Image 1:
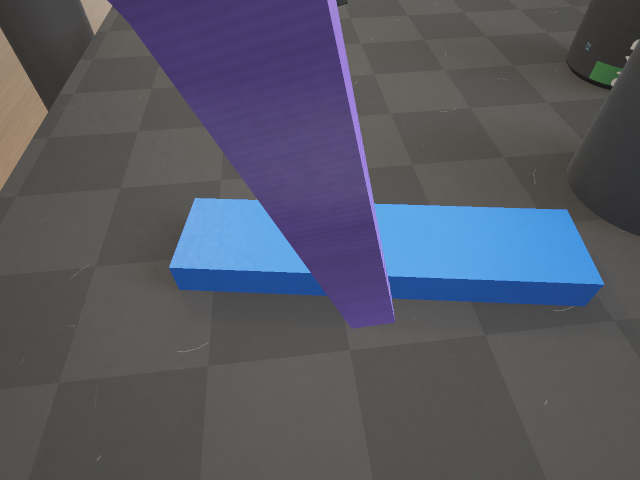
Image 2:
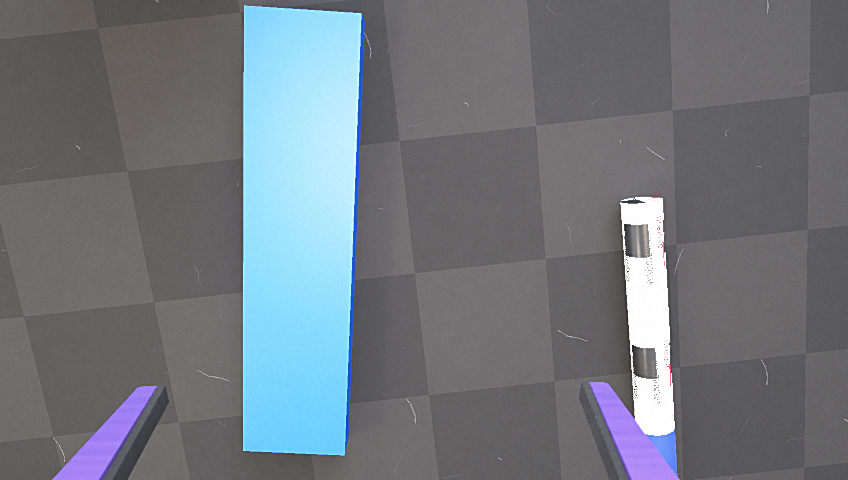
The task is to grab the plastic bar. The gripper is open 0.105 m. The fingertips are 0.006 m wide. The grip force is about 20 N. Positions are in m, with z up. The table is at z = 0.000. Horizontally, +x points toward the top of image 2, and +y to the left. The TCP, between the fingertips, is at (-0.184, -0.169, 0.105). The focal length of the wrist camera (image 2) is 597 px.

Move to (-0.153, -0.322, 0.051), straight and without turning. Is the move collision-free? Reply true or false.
true
